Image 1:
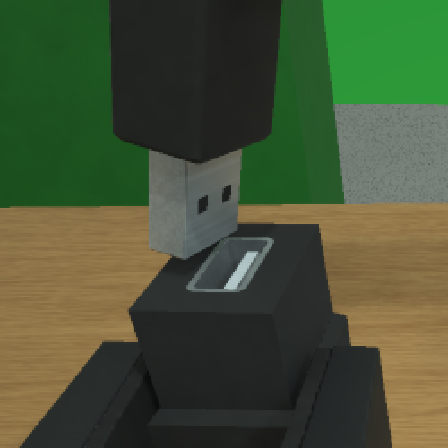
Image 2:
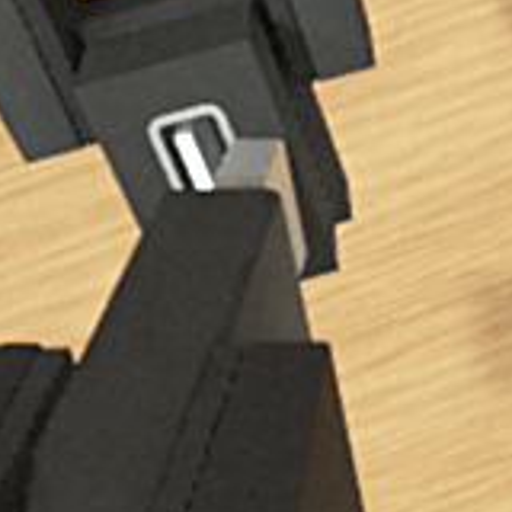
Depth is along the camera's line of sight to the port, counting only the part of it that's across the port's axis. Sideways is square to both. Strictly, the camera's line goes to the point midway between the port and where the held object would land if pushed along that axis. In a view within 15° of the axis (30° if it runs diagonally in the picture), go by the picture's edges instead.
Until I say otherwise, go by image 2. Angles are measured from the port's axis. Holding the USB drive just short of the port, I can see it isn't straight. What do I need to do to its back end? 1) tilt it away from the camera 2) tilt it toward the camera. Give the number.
2
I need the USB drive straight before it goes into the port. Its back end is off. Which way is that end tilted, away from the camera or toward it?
Away from the camera.
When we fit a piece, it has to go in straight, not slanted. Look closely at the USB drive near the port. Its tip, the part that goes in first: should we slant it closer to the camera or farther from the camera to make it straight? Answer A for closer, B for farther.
B
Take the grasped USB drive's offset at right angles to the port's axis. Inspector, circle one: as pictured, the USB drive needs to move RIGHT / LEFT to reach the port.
Left
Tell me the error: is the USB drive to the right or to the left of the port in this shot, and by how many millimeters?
To the right, 5.0 millimeters
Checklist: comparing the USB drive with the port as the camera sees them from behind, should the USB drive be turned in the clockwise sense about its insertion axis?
No
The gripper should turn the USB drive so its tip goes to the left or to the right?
So the tip goes to the left.
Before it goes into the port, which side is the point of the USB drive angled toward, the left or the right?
It's angled toward the right.
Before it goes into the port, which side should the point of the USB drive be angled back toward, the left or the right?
It should be angled back toward the left.
